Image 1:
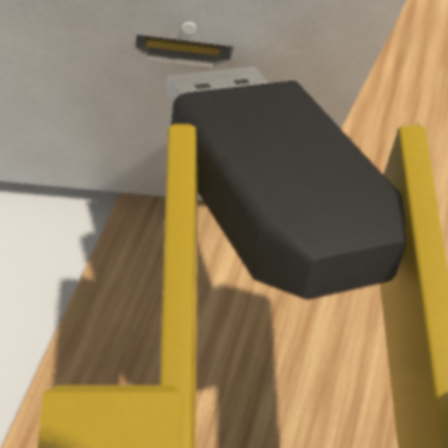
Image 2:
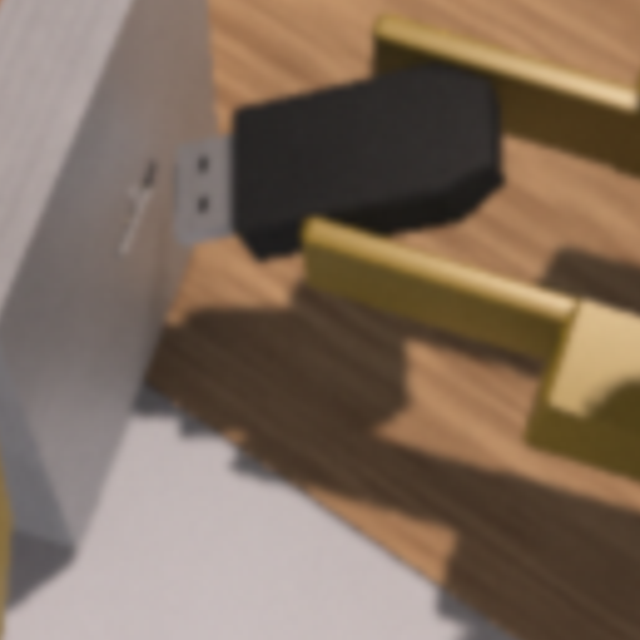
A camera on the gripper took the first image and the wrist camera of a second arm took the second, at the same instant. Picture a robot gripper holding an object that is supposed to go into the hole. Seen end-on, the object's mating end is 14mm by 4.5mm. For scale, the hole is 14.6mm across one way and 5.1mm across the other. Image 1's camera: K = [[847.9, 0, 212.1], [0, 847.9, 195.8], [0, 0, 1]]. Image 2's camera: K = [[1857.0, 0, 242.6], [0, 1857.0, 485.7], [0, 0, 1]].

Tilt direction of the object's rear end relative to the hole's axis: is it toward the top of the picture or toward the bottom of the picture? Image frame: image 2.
up
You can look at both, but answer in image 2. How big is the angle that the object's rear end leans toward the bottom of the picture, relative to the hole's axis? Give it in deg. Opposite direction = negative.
-26
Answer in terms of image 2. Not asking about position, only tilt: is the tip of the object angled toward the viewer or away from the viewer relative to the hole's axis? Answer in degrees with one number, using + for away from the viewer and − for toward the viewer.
10
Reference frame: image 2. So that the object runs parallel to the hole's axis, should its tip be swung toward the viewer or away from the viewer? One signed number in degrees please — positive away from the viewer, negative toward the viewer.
-10
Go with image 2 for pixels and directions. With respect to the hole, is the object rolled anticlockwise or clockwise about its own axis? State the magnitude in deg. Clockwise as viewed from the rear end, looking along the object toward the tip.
0 degrees
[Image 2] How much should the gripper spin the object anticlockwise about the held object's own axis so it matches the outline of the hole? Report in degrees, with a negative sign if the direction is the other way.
0
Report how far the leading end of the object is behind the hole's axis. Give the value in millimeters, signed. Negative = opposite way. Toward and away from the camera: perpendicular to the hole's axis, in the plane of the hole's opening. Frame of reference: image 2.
2.7
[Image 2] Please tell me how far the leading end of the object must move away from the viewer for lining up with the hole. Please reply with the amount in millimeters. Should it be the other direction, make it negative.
-2.7
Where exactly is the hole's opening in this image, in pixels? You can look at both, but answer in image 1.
(183, 52)
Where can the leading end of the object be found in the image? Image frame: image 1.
(209, 82)
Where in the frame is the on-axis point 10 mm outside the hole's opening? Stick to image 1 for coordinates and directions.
(182, 103)
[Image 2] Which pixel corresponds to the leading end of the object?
(180, 199)
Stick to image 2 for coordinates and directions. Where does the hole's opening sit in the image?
(136, 212)
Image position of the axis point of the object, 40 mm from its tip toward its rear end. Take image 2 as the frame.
(473, 137)
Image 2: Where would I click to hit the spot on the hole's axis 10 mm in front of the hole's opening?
(208, 233)
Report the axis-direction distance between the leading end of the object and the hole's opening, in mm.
4.6 mm
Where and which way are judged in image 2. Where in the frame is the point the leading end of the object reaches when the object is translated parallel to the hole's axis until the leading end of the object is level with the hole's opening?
(147, 189)
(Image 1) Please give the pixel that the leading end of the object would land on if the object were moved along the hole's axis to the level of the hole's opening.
(209, 59)
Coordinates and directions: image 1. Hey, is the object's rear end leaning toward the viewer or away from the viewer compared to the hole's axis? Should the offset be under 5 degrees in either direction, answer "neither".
toward
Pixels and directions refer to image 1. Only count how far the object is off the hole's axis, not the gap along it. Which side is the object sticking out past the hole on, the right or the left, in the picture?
right
